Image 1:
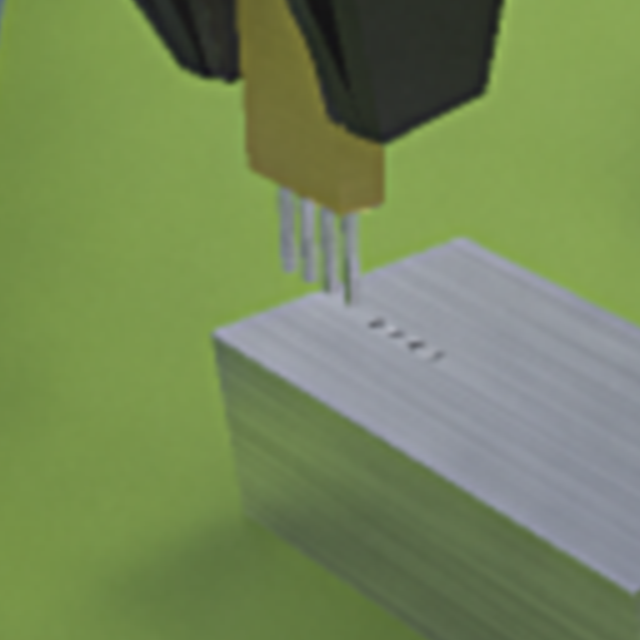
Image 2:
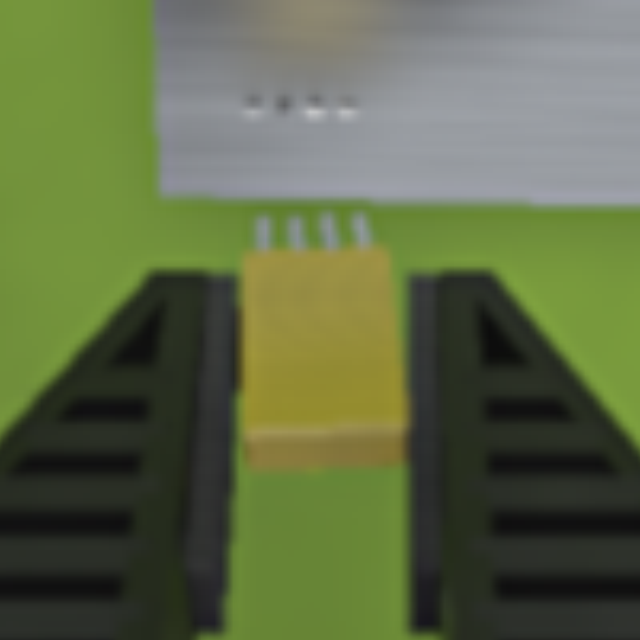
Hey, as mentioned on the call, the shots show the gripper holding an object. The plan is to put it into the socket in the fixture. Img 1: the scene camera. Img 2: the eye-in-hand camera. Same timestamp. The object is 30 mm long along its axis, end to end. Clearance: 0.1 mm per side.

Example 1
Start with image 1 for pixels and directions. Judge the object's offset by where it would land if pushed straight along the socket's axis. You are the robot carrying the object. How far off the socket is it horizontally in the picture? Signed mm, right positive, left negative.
-5.1 mm

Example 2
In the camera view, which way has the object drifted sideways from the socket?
To the left

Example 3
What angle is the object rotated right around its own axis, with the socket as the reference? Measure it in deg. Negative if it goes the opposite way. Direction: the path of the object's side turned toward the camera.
3

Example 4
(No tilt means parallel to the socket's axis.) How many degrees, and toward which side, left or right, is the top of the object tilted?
6 degrees, right

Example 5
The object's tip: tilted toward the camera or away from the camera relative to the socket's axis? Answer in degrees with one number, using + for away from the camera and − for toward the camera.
-1

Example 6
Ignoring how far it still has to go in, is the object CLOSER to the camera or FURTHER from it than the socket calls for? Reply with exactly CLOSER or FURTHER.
CLOSER

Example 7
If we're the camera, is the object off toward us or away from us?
toward us
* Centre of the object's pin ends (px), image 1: (320, 286)
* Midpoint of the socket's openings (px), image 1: (405, 338)
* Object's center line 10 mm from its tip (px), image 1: (313, 144)
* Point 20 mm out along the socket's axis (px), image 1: (364, 64)
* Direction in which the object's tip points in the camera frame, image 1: [0.04, 0.88, 0.47]
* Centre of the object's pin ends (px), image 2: (312, 219)
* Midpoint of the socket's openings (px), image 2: (300, 106)
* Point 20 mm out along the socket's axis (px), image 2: (300, 262)
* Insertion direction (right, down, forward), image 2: [-0.03, -0.67, 0.74]
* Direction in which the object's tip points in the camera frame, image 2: [-0.06, -0.59, 0.80]
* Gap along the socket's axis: 6.5 mm
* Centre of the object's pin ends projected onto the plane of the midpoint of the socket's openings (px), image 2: (312, 171)
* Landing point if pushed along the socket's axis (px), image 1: (335, 373)
